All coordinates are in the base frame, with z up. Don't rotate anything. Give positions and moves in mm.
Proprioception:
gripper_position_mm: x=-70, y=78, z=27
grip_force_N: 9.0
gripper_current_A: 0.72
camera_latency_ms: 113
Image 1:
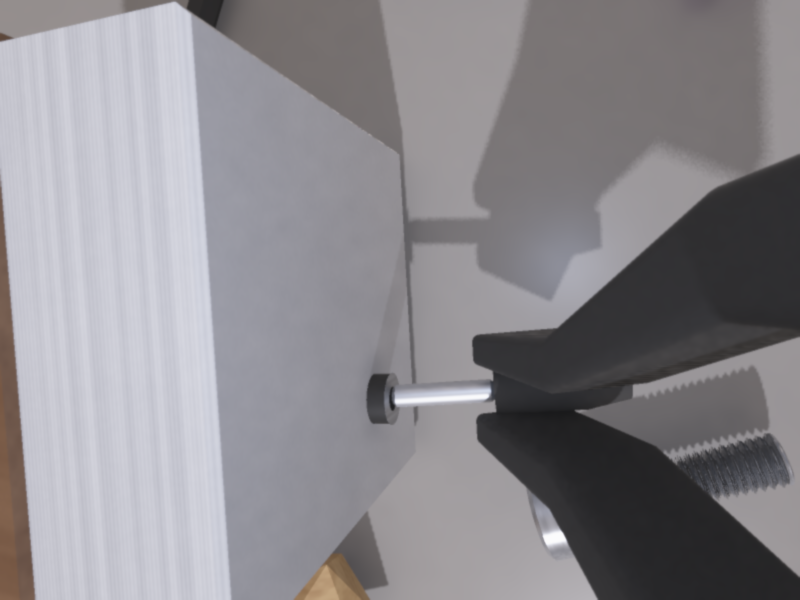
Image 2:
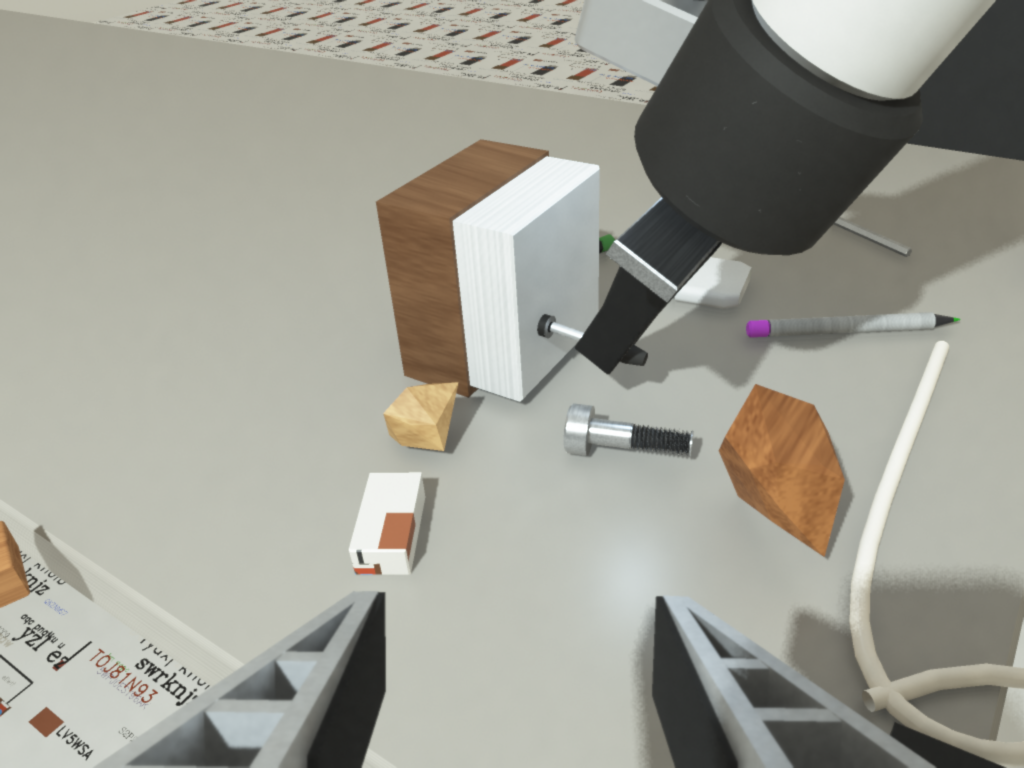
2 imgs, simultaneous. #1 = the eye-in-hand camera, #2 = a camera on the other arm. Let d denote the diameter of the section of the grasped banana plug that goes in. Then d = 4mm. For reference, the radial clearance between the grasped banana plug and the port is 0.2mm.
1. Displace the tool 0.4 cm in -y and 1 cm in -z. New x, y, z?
x=-70, y=74, z=17
